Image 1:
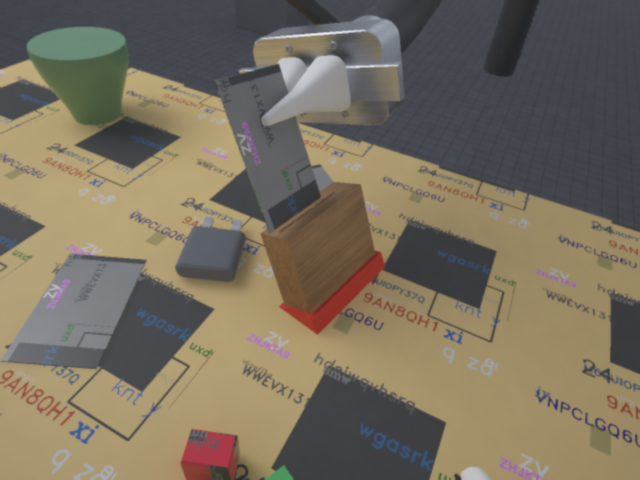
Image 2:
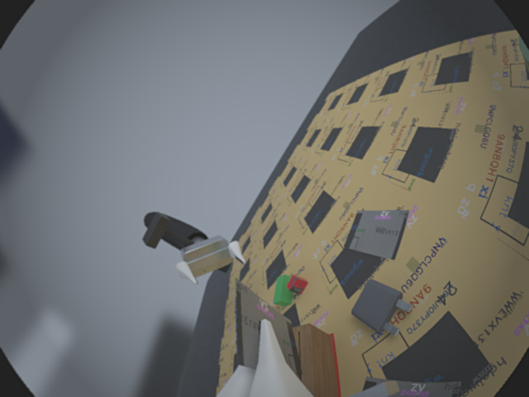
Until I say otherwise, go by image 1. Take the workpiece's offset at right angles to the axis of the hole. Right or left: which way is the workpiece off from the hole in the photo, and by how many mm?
Left, 7.8 mm
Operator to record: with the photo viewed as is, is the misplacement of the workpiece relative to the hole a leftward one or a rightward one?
Leftward
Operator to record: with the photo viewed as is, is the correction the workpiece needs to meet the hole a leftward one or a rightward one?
Rightward
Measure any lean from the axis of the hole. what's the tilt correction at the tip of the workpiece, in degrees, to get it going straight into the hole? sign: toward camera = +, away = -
-9°
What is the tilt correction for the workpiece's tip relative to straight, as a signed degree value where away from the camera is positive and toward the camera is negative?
+9°
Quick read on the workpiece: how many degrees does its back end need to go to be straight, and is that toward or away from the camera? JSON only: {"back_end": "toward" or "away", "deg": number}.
{"back_end": "toward", "deg": 9}
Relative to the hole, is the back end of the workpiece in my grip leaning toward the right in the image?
No
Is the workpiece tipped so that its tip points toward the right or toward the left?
Its tip points toward the right.
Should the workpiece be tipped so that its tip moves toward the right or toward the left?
Its tip should move toward the left.
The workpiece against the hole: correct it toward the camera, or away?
away
